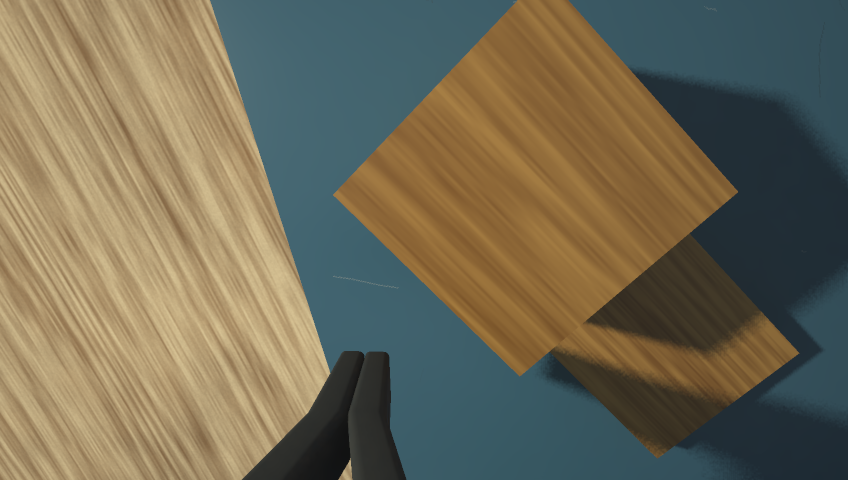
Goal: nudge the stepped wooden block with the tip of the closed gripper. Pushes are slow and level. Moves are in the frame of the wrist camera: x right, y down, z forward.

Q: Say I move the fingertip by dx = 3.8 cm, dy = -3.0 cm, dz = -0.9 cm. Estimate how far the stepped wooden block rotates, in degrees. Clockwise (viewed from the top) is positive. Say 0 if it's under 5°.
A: 0

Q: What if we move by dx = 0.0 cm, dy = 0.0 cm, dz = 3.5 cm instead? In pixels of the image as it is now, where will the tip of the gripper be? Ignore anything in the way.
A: [380, 342]

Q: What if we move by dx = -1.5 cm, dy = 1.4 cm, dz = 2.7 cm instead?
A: [325, 395]

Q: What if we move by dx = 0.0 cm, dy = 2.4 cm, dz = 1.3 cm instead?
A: [372, 455]

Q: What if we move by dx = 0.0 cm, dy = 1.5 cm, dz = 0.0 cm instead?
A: [366, 438]
